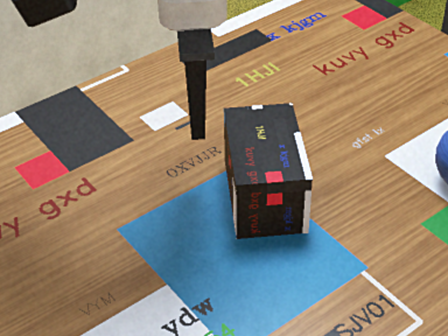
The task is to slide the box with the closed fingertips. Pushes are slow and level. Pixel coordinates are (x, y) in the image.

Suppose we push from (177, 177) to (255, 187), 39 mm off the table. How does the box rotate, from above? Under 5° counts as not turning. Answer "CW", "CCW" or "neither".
CCW

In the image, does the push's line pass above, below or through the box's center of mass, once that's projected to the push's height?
Below it

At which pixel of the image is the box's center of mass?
(265, 169)
